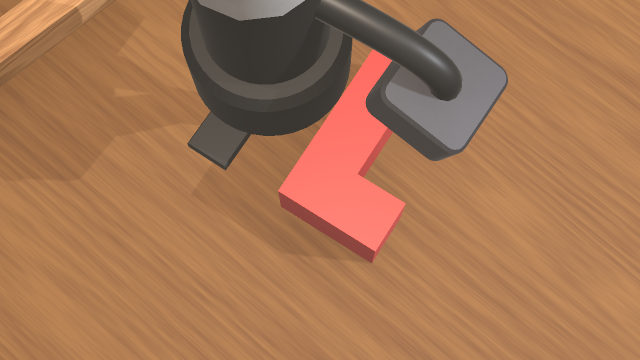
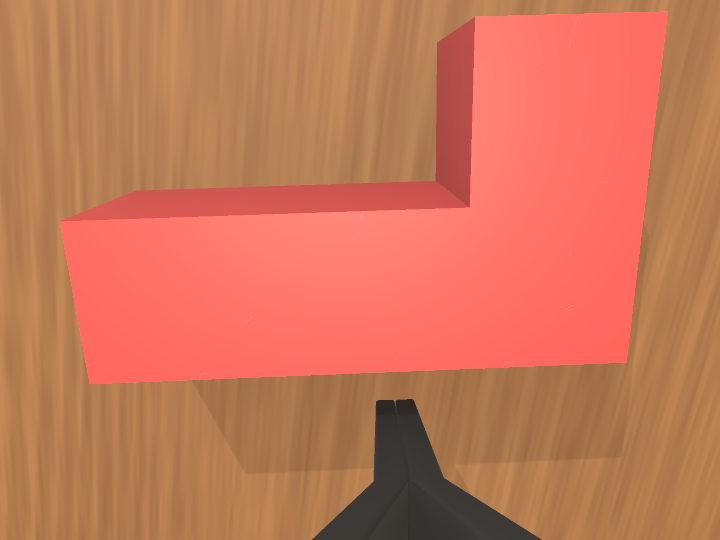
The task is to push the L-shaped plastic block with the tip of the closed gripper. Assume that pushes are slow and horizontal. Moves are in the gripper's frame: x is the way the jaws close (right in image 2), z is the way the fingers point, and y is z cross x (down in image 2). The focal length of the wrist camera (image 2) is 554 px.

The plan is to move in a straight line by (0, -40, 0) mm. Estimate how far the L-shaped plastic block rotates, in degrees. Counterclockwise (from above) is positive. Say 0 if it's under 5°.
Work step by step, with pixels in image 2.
The push goes from (395, 444) to (395, 274).
In image 2, it goes mostly up.
The center of mass is at (393, 233).
The push's line passes through the center of mass.
Pushing up, through the center of mass, slides it with almost no turn.
Answer: 0

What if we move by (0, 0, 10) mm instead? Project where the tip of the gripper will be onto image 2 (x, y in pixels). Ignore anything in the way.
(391, 420)

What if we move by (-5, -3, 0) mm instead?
(372, 435)

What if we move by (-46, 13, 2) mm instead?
(199, 493)
